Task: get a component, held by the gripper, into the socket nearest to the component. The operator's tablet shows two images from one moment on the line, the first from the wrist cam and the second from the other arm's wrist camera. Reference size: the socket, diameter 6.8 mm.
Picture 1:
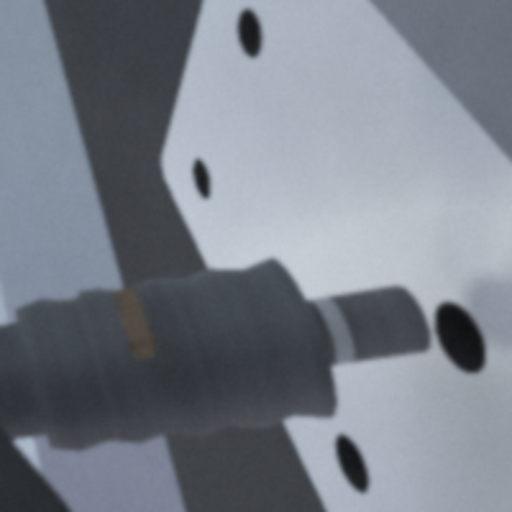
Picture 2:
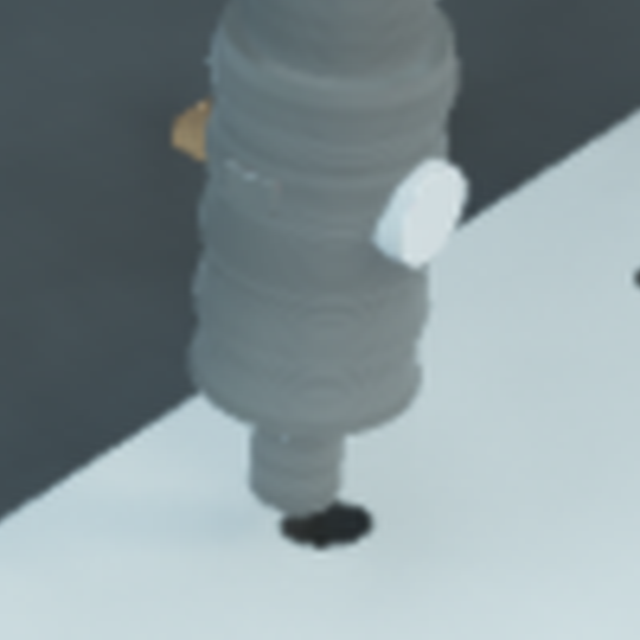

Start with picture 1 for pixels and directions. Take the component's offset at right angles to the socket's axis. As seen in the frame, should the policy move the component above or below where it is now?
Below

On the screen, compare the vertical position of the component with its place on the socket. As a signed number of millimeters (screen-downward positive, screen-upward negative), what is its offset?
-2.2 mm

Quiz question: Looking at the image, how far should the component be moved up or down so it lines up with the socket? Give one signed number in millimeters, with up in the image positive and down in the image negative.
-2.2 mm

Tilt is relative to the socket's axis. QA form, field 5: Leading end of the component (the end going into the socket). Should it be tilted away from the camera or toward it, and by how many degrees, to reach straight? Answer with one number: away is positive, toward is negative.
10.6°

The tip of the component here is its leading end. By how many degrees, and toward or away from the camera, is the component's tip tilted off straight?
10.6 degrees, toward the camera.

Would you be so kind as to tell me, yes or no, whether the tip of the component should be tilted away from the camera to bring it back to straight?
Yes

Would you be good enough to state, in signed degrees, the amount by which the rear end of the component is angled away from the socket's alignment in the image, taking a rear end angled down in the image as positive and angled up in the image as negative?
+2.9°

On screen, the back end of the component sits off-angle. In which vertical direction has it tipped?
Down

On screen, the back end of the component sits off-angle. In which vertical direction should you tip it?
Up
